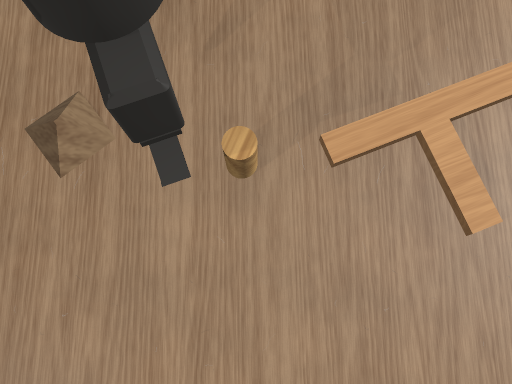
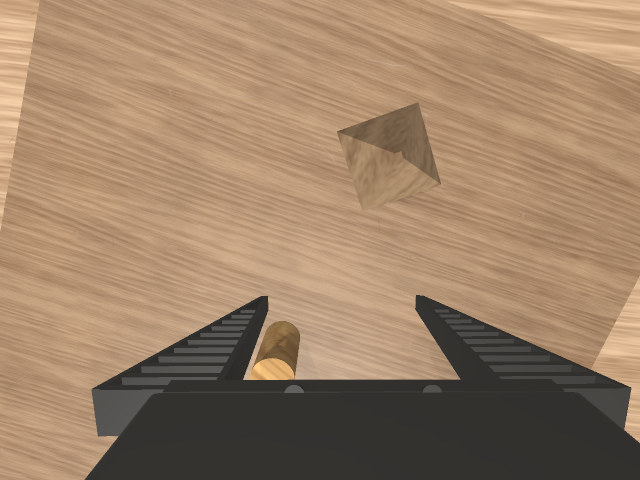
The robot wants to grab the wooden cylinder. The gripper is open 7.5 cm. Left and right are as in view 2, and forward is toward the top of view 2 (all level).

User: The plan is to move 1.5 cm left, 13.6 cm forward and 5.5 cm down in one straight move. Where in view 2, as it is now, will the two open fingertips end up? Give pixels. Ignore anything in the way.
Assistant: (251, 53) and (376, 52)

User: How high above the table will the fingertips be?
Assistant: -1.1 cm

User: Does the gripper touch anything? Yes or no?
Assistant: Yes

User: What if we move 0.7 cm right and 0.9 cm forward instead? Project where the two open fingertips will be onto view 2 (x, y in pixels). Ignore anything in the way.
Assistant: (281, 285) and (430, 285)

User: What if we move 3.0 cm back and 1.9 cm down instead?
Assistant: (274, 340) and (403, 340)

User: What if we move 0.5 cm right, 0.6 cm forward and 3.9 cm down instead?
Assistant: (286, 271) and (407, 270)

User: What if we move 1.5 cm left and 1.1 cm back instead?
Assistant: (240, 324) and (385, 323)

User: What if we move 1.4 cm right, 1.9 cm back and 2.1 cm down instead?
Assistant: (298, 321) and (428, 321)

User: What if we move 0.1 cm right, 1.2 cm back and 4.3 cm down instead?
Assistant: (281, 295) and (397, 295)

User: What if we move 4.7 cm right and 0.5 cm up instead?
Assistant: (362, 306) and (514, 306)

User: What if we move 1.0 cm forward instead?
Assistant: (267, 284) and (416, 283)
